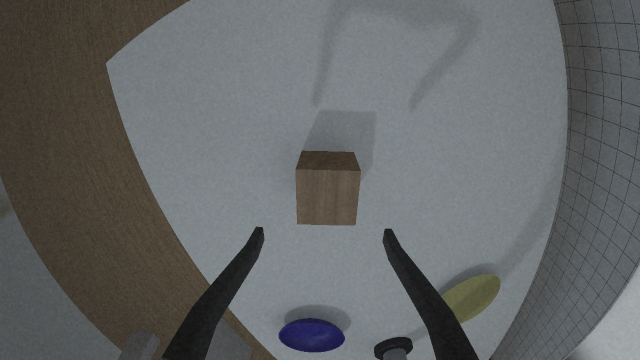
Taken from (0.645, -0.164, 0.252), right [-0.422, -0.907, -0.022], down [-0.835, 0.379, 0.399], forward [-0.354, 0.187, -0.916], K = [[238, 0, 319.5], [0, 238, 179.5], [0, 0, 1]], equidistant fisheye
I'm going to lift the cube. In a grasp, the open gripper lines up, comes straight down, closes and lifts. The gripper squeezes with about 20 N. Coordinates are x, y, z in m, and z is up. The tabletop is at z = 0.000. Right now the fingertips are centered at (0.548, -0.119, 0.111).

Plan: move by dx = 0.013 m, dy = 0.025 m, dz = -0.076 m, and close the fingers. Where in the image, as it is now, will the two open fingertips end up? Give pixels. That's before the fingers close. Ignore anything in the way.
(254, 188) and (340, 190)

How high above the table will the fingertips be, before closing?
0.035 m

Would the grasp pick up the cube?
No.

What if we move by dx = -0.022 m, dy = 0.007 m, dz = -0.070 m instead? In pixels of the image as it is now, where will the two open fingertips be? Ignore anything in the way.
(283, 212) and (369, 213)

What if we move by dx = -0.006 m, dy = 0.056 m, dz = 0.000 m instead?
(215, 256) and (318, 264)

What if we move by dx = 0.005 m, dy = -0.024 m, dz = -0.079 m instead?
(299, 175) and (387, 176)

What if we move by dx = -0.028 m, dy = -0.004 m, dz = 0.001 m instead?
(285, 258) and (396, 258)

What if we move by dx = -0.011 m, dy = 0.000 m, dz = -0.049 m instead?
(281, 211) and (376, 212)

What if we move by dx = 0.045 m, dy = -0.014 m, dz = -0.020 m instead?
(255, 165) and (376, 166)

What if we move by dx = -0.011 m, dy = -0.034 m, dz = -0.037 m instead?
(313, 205) and (413, 205)

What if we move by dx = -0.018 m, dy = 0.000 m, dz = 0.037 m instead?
(266, 284) and (400, 285)
